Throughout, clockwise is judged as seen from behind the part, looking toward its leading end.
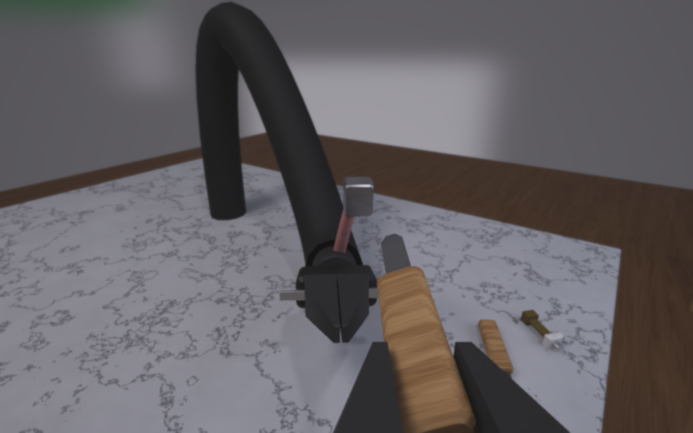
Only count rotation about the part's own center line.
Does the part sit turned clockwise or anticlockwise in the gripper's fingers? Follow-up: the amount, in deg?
Anticlockwise, 19.4 degrees
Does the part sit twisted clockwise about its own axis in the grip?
No
